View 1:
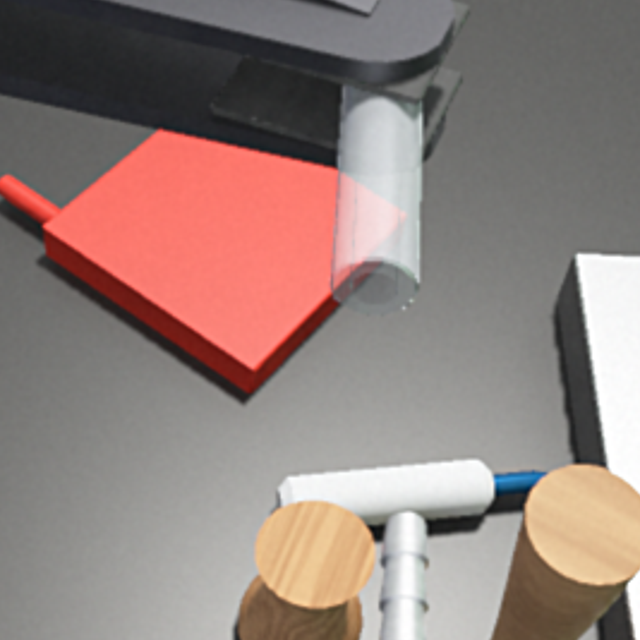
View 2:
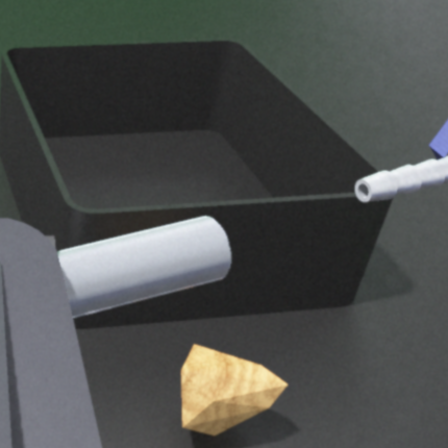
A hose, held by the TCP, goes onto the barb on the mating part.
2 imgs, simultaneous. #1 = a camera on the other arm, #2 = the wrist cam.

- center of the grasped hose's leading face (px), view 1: [373, 288]
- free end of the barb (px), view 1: [405, 522]
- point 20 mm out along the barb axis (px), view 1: [410, 340]
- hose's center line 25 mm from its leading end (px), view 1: [382, 110]
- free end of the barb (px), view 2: [363, 190]
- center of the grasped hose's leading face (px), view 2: [213, 247]
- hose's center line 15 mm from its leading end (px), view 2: [108, 273]
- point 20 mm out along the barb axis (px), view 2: [239, 220]
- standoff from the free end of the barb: 26 mm
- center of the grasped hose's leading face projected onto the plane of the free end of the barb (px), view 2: [380, 205]
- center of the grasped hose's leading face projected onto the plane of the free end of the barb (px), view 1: [363, 521]

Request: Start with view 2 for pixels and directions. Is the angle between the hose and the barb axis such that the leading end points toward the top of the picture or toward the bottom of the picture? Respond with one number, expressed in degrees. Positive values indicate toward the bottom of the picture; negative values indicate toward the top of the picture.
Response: 0

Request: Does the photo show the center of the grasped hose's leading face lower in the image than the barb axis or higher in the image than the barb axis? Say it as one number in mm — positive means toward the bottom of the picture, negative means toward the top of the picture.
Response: 3

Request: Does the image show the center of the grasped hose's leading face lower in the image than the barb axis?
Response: yes

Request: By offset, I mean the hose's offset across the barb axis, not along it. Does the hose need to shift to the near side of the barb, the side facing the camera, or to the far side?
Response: far

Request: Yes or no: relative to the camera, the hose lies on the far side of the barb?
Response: No

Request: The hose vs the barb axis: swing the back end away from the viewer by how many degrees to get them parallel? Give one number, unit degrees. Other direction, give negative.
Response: 0

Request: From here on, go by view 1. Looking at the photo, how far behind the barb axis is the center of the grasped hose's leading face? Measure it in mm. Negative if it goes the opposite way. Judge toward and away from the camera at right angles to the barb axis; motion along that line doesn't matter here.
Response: 0
